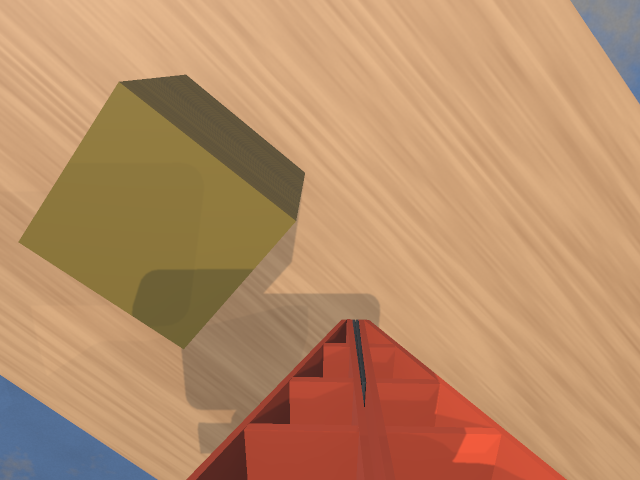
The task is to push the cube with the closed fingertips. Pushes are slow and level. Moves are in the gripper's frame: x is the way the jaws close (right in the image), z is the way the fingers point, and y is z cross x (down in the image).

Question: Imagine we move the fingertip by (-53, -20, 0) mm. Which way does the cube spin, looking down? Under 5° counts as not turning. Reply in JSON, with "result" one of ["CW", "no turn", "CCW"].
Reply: {"result": "CW"}

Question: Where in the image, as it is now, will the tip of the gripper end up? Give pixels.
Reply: (176, 276)

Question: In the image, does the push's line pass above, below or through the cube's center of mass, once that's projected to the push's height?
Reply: Below it

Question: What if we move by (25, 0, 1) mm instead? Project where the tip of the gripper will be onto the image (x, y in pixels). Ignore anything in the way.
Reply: (434, 336)

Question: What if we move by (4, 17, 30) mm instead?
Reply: (358, 329)

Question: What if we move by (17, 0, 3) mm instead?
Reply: (407, 333)

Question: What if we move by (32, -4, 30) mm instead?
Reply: (438, 282)

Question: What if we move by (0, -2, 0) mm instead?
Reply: (354, 332)
